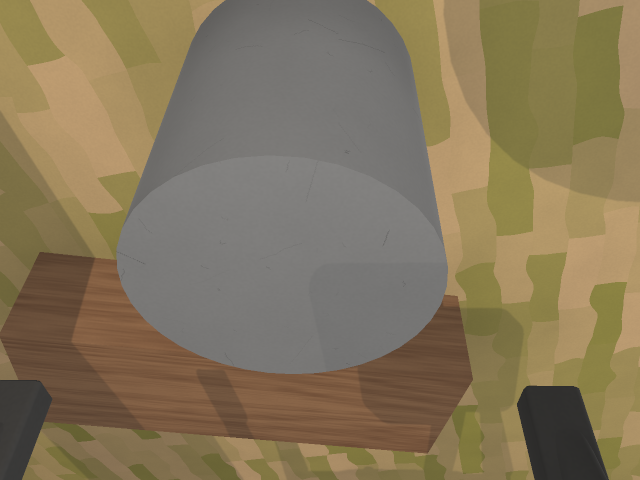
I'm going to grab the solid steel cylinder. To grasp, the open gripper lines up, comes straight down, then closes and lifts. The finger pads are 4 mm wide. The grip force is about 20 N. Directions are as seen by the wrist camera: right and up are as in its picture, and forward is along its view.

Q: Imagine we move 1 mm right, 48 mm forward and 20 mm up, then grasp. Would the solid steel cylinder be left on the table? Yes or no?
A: Yes

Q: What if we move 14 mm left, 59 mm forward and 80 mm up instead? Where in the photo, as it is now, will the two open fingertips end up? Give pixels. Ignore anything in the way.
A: (94, 64) and (399, 63)

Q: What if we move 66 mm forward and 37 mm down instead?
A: (150, 454) and (443, 459)

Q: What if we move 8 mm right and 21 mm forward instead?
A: (126, 365) and (522, 369)

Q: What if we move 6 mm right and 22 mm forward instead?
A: (119, 364) and (512, 368)

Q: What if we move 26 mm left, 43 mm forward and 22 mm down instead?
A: (28, 430) and (364, 434)
